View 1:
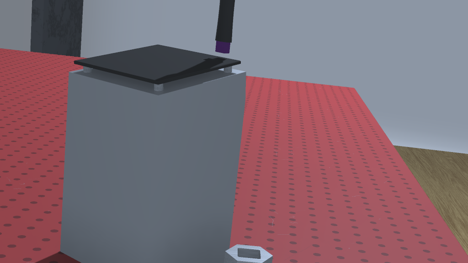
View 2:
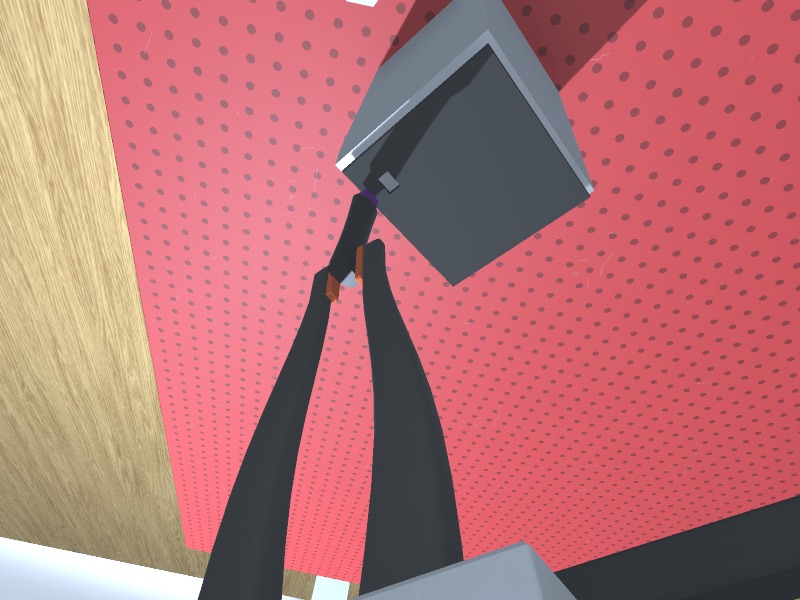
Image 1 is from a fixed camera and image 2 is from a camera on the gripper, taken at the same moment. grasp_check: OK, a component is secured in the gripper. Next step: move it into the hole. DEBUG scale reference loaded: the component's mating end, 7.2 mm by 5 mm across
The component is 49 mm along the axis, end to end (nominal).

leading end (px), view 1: (222, 52)
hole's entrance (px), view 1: (209, 59)
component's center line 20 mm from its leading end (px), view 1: (225, 19)
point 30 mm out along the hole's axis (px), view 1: (210, 10)
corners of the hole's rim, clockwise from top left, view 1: (202, 59), (208, 58), (217, 59), (211, 61)
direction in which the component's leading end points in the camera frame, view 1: [-0.10, 0.97, 0.22]
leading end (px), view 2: (367, 197)
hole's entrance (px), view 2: (388, 182)
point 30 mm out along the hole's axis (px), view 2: (386, 218)
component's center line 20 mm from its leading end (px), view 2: (358, 225)
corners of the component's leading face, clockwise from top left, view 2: (357, 193), (366, 187), (378, 200), (369, 206)
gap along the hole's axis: 3.3 mm
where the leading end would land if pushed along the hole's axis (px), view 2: (368, 193)
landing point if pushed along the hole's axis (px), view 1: (222, 57)
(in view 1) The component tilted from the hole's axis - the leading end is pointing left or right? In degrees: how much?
5 degrees left
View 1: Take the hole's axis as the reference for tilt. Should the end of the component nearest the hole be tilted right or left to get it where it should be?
right
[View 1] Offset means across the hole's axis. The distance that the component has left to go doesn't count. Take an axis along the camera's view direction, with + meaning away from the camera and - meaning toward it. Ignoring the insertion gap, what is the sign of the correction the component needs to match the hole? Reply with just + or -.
-
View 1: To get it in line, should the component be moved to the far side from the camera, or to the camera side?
To the camera side, 5.6 mm.
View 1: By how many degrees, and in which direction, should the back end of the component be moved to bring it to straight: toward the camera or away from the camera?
6°, toward the camera
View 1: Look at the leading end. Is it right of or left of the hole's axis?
right
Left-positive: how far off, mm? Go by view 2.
7.5 mm
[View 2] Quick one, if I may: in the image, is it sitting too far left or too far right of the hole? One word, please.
left
